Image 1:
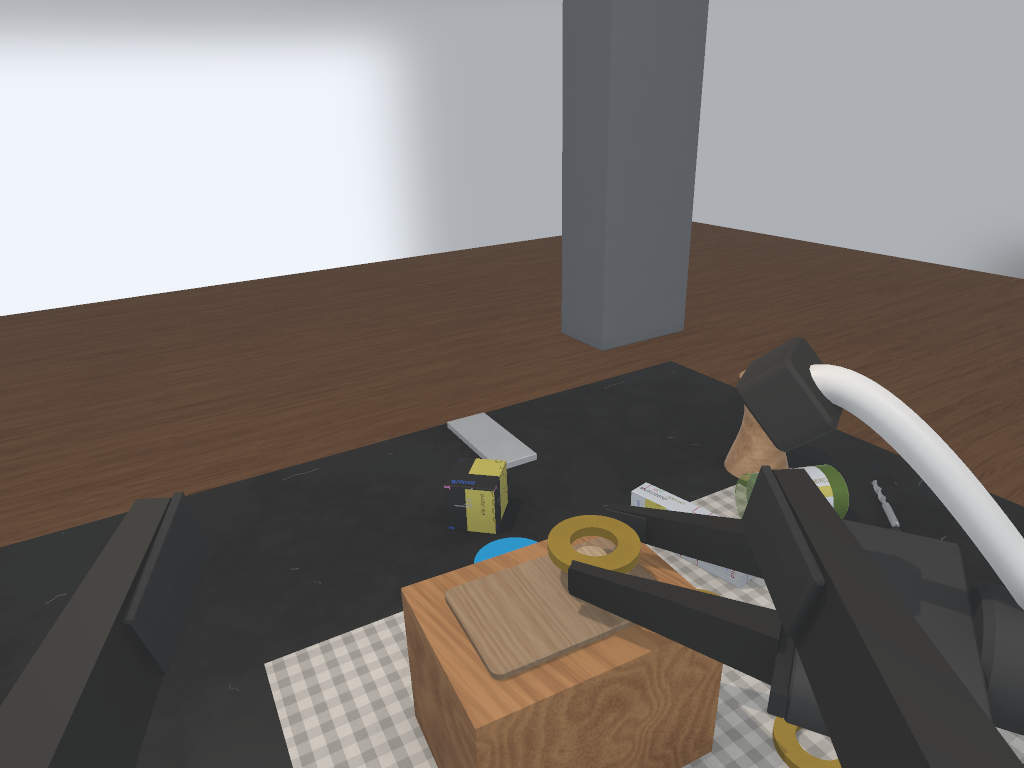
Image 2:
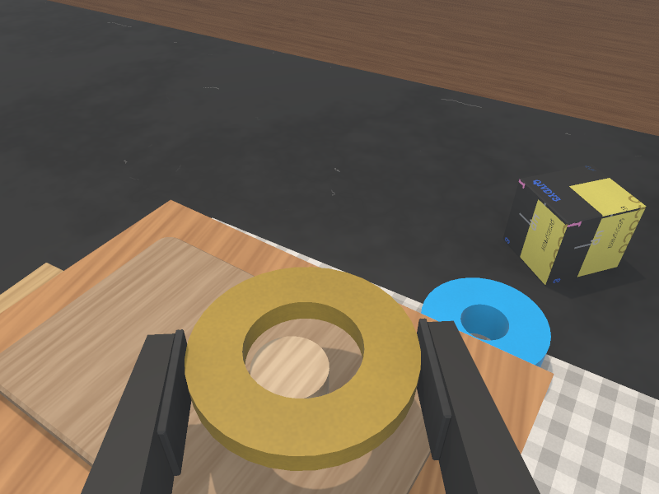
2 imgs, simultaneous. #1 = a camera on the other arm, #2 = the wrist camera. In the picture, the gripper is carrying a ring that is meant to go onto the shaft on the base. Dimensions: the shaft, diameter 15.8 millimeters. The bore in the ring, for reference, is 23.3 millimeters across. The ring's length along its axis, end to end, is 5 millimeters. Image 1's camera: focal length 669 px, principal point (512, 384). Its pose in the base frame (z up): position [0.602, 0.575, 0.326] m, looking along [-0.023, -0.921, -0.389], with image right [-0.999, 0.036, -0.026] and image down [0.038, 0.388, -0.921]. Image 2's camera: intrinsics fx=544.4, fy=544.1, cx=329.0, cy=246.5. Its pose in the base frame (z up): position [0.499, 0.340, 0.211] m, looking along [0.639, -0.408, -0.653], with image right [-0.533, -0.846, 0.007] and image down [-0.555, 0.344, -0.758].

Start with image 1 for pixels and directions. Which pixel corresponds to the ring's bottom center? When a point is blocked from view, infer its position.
(593, 550)
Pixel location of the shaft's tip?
(590, 555)
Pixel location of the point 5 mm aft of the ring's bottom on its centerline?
(593, 541)
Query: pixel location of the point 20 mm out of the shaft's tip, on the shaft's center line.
(591, 521)
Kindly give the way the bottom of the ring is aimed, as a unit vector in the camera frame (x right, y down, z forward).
[0.03, 0.92, 0.39]
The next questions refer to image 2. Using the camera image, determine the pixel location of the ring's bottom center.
(304, 362)
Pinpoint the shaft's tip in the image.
(289, 366)
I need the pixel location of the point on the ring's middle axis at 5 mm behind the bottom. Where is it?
(303, 346)
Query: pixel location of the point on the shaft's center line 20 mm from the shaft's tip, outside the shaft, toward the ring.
(285, 297)
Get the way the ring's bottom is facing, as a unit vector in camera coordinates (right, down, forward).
[-0.01, 0.76, 0.65]
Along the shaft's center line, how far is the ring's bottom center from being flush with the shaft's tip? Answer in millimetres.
1.5 mm
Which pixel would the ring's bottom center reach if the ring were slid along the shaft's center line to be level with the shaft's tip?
(304, 367)
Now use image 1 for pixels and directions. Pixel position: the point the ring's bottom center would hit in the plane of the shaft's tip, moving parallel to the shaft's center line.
(593, 552)
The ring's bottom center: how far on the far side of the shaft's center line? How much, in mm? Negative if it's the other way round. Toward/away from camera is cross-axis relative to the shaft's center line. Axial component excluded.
2.6
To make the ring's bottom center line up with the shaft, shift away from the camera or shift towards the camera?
towards
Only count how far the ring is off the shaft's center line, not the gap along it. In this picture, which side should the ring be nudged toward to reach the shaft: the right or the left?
It should be nudged toward the left.
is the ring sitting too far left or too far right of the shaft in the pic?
too far right
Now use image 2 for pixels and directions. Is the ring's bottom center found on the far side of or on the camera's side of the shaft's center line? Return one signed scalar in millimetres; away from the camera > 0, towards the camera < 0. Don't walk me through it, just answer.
-0.4
